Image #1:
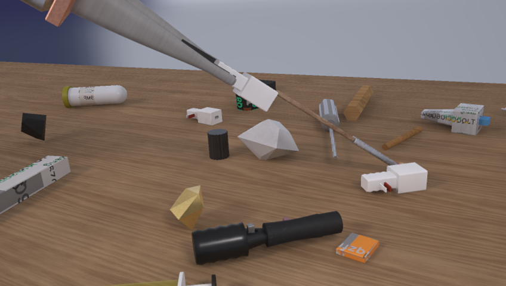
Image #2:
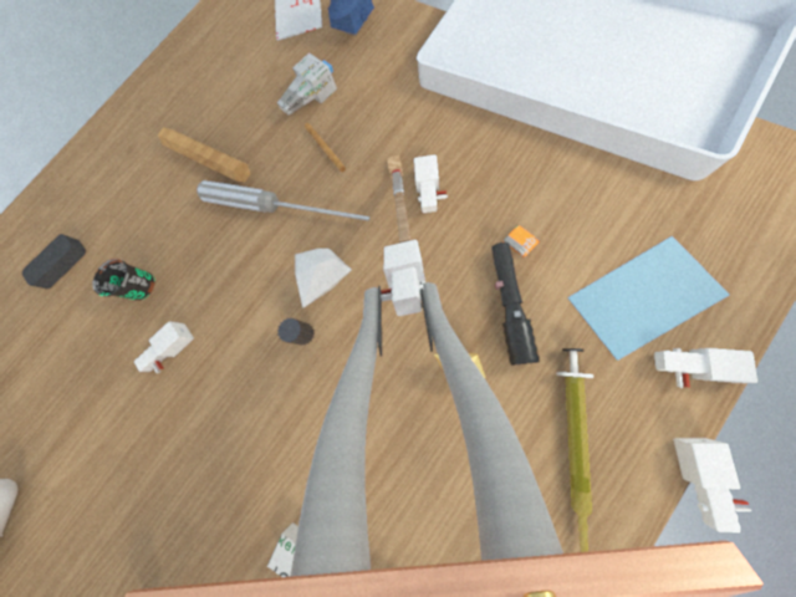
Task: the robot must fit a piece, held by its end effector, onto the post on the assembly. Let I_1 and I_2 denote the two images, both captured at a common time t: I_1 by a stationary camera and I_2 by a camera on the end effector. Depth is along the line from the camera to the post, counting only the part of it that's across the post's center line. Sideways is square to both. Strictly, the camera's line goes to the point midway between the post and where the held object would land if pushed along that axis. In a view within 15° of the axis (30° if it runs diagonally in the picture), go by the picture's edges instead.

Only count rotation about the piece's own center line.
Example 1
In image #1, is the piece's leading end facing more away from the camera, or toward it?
Away
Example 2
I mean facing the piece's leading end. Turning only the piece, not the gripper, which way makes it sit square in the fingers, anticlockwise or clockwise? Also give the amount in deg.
Anticlockwise, 9 deg
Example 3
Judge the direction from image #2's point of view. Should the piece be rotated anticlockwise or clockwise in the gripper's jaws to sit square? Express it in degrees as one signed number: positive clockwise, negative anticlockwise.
9
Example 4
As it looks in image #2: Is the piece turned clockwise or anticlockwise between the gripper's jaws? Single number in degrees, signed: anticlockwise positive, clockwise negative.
9
